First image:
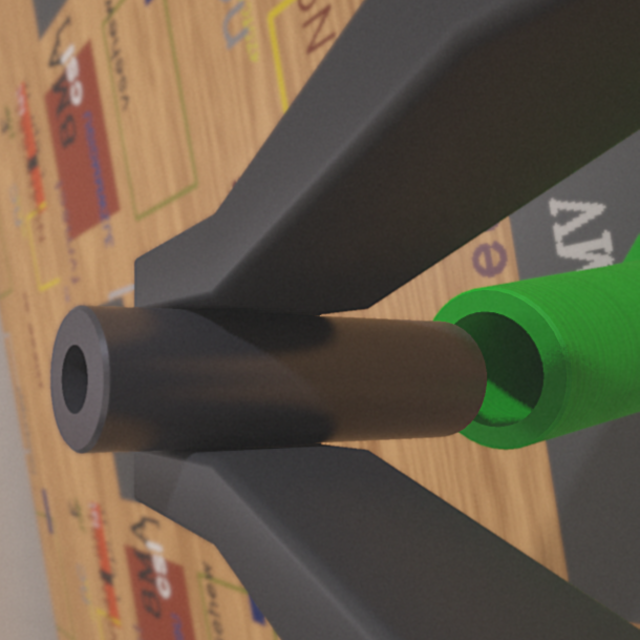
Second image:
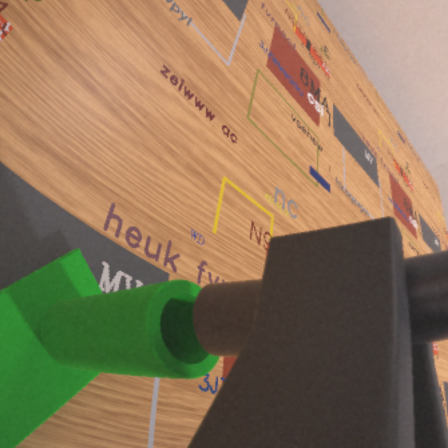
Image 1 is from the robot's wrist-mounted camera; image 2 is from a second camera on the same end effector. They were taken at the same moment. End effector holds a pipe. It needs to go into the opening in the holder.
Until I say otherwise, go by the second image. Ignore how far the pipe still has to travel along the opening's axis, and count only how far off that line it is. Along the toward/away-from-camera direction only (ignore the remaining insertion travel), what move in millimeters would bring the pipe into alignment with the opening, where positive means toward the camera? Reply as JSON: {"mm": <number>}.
{"mm": 0.7}
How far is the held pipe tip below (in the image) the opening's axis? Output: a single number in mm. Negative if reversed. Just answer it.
-1.3
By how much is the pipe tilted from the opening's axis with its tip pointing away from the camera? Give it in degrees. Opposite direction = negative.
-9
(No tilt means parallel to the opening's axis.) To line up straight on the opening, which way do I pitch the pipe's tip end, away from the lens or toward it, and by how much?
Away from the lens, 9°
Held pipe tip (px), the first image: (434, 379)
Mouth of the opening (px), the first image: (487, 369)
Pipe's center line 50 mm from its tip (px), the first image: (93, 379)
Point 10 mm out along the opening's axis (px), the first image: (434, 382)
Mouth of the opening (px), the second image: (188, 328)
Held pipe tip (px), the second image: (216, 319)
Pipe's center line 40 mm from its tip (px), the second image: (411, 301)
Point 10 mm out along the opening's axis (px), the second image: (221, 325)
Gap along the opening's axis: 8.3 mm
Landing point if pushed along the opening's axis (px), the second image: (190, 322)
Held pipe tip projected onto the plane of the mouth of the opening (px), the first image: (478, 369)
